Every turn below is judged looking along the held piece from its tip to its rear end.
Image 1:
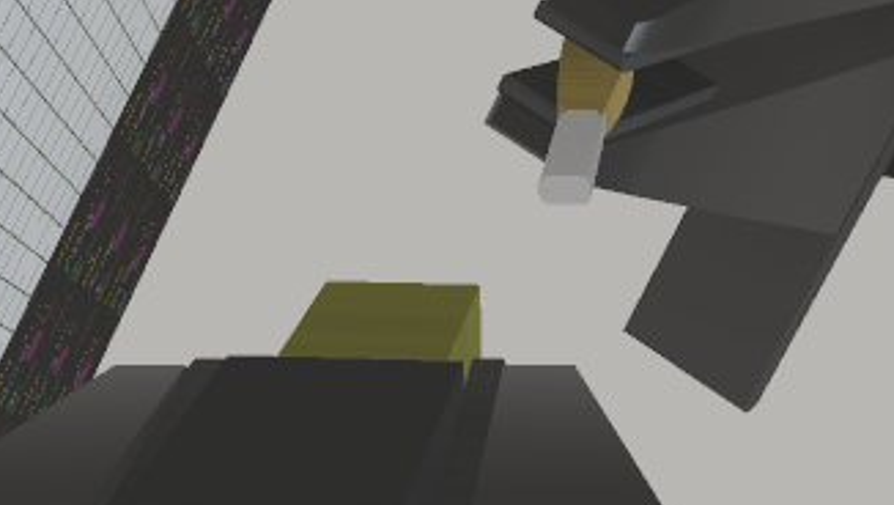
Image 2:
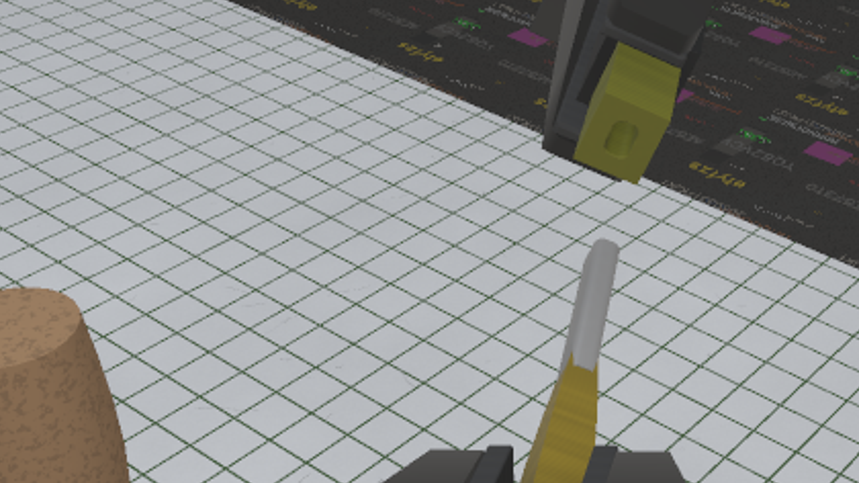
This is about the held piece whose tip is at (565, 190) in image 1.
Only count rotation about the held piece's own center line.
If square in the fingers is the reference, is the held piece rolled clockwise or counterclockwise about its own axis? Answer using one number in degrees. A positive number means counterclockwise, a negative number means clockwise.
+26
